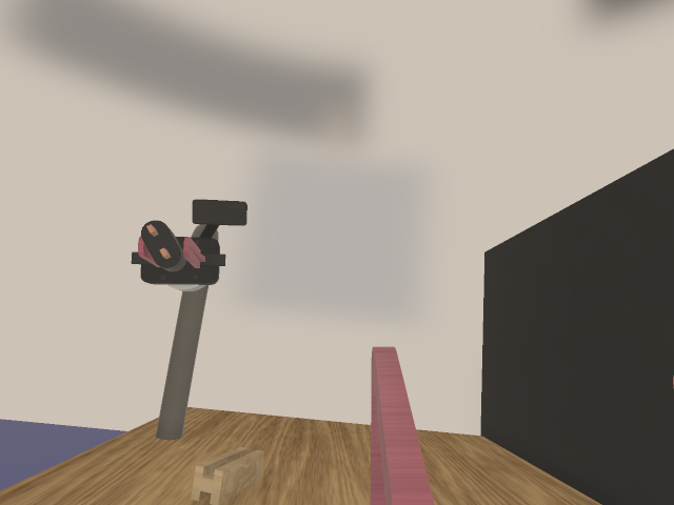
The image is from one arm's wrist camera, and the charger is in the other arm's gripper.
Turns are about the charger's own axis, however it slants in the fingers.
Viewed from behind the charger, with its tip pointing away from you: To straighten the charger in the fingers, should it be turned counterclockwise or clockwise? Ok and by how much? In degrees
Counterclockwise, 30°

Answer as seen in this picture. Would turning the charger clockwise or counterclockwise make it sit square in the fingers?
Clockwise

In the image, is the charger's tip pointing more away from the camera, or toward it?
Toward

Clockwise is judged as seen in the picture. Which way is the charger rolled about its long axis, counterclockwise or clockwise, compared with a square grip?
Counterclockwise

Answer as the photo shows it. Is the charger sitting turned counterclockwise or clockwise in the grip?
Counterclockwise
